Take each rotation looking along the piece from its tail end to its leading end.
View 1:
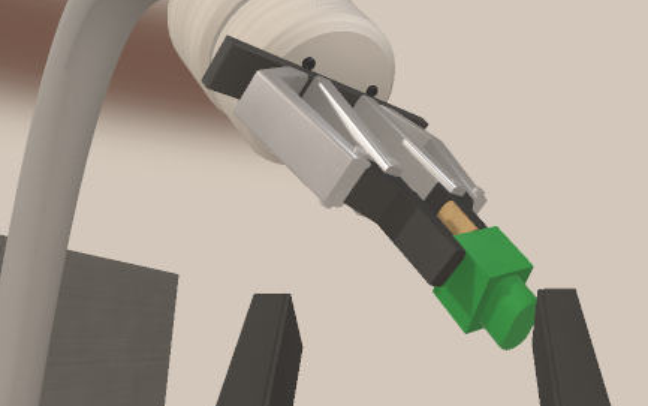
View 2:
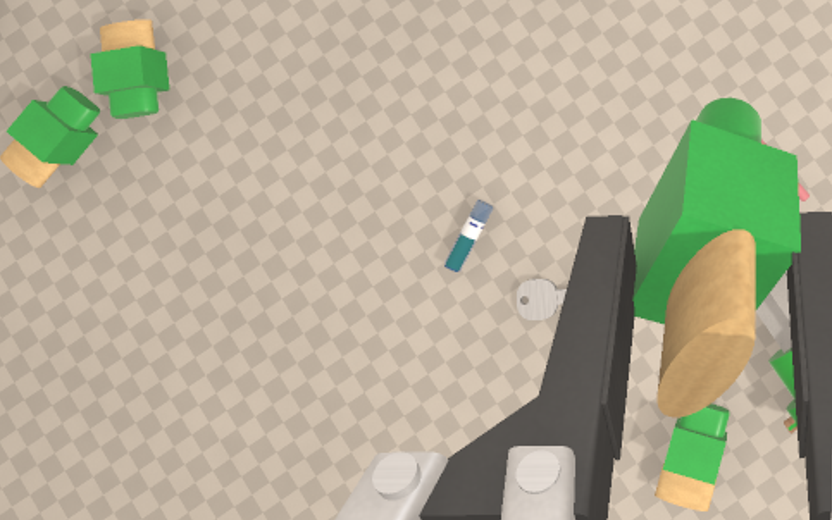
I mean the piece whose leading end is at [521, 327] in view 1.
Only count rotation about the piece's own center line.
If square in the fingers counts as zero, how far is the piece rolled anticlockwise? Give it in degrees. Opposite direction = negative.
-25
